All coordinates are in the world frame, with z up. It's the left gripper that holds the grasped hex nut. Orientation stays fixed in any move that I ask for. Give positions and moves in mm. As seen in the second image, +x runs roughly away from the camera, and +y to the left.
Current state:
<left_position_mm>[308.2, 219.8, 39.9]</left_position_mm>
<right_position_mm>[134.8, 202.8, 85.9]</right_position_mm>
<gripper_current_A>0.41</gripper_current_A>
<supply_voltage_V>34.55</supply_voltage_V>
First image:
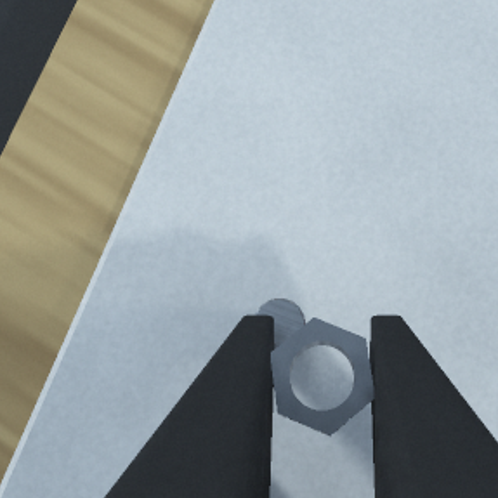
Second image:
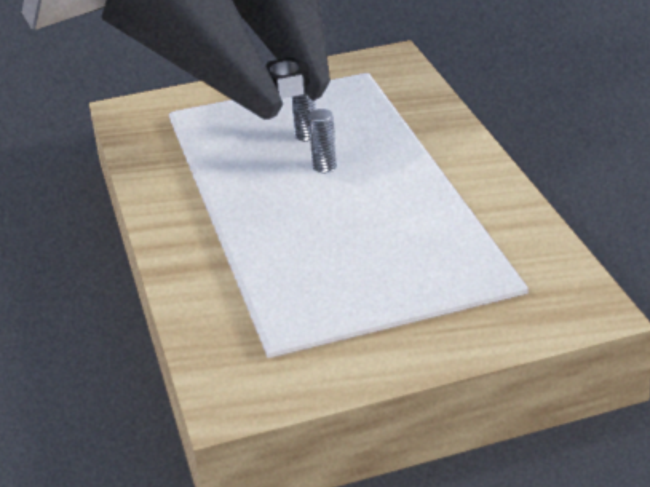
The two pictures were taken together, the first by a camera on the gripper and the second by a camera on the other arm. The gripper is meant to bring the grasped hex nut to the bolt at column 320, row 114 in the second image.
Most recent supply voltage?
34.55 V
